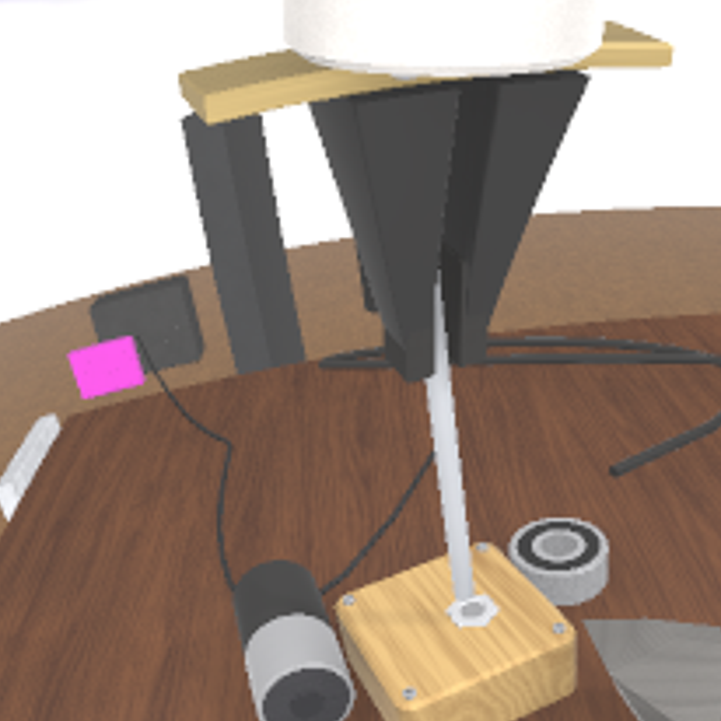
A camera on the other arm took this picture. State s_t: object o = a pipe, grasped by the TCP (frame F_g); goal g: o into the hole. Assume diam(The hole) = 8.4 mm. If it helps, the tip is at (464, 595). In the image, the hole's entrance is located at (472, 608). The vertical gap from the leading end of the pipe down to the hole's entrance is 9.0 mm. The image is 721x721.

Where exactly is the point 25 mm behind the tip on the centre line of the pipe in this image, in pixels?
(456, 531)

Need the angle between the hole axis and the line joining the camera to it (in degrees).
49.6

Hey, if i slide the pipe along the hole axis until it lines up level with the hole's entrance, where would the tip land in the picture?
(467, 615)

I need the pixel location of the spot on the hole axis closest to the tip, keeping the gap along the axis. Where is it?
(469, 588)

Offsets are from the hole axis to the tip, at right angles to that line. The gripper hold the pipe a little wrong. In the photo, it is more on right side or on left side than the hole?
Left side

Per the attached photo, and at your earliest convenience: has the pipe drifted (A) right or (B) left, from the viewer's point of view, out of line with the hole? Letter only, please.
B
